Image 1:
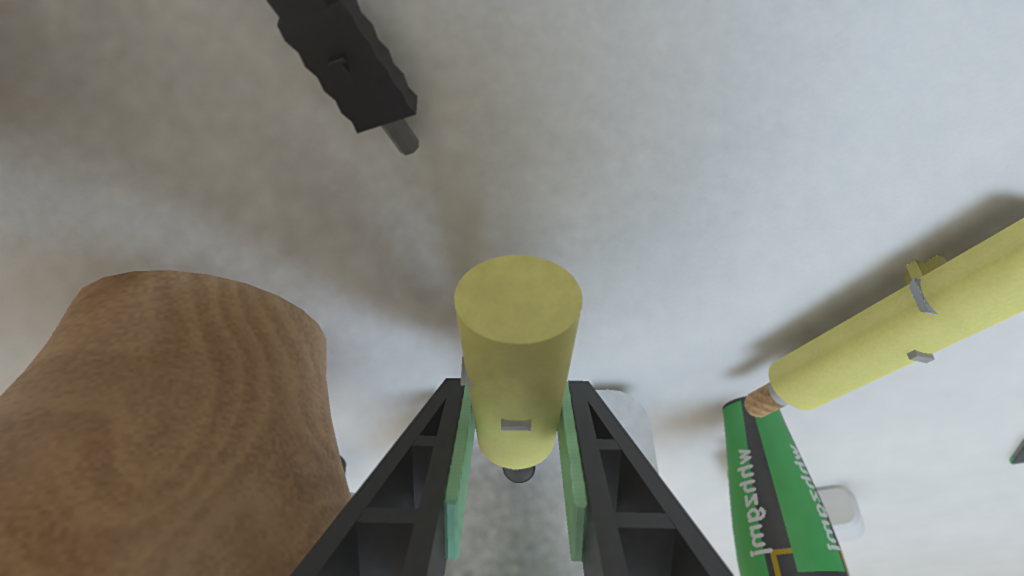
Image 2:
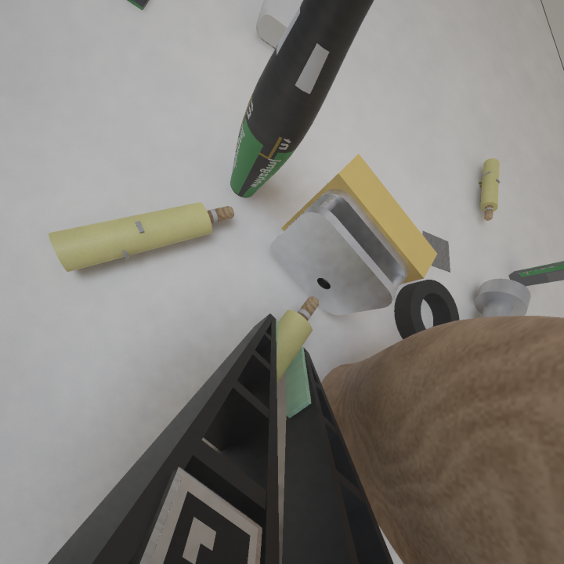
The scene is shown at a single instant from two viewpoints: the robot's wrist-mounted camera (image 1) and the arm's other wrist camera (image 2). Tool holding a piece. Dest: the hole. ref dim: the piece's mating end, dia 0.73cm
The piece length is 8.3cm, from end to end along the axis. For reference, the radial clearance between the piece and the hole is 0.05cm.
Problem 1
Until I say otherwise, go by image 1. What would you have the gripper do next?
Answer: Swing the piece's rear end 3° away from the viewer, pivoting on its leading end. Shift the piece 1 mm to the right and 1 mm away from the viewer. Then push it straight in.
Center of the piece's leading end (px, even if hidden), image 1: (515, 456)
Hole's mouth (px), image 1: (519, 466)
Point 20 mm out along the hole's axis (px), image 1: (521, 442)
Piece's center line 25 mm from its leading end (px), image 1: (516, 426)
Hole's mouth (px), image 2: (323, 283)
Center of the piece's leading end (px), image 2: (314, 299)
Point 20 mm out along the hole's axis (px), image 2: (304, 307)
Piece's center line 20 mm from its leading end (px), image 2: (295, 326)
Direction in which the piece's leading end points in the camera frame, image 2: [0.56, -0.68, 0.46]
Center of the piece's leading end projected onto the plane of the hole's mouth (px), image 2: (326, 284)
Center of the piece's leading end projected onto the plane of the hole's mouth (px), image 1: (514, 471)
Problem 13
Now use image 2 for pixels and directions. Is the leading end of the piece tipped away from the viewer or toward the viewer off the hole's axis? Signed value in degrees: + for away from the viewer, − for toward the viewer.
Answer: 2
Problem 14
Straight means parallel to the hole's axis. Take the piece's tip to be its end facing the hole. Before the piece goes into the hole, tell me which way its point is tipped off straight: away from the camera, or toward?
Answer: Away
